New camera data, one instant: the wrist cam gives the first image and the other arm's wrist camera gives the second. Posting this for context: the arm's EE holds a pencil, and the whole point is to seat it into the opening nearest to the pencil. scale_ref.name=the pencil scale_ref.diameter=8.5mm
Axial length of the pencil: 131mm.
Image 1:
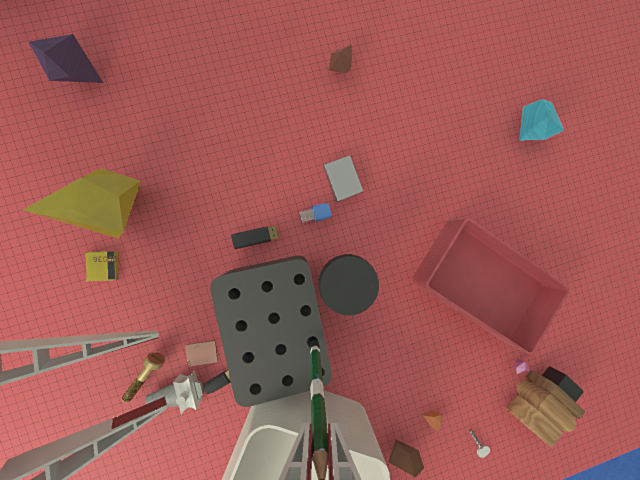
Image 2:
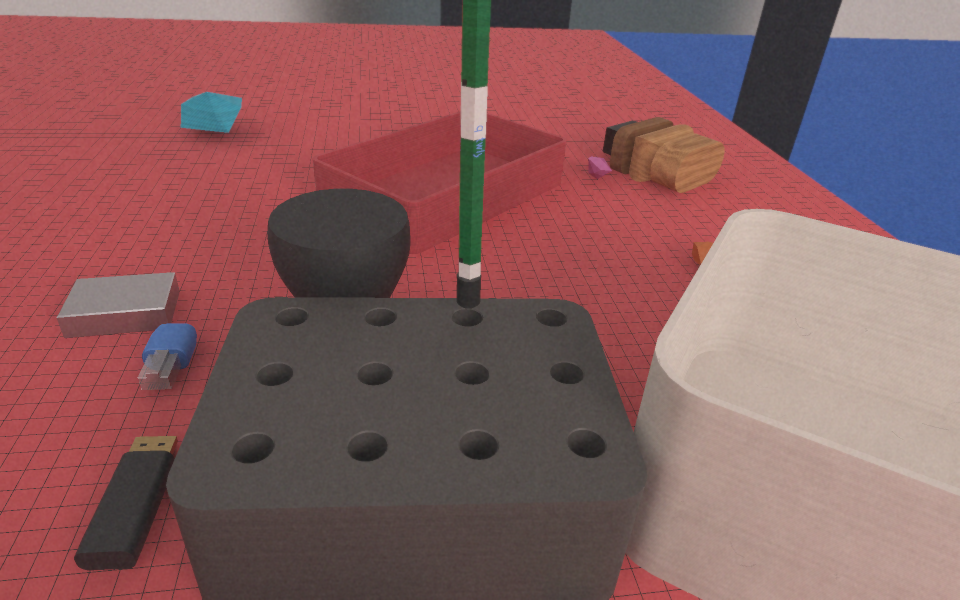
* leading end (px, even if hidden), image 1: (314, 344)
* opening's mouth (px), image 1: (312, 341)
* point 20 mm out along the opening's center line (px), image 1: (314, 351)
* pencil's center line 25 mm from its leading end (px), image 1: (315, 357)
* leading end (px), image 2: (468, 303)
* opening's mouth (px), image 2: (467, 316)
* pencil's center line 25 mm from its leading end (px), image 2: (469, 242)
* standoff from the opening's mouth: 5 mm
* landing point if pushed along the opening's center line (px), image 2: (467, 314)
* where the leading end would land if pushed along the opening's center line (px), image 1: (314, 341)
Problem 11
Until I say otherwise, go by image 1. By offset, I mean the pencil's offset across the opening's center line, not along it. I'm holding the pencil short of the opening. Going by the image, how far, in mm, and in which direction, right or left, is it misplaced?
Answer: 2 mm, right
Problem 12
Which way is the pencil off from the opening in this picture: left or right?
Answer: right
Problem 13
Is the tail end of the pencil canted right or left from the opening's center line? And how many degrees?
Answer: 2° left
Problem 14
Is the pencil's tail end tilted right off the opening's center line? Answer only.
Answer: no
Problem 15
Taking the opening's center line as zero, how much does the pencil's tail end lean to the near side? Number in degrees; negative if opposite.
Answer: 1
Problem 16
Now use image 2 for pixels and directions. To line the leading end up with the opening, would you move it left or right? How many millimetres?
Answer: 0 mm
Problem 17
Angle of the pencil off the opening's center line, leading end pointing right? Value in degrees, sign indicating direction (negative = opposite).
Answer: 1
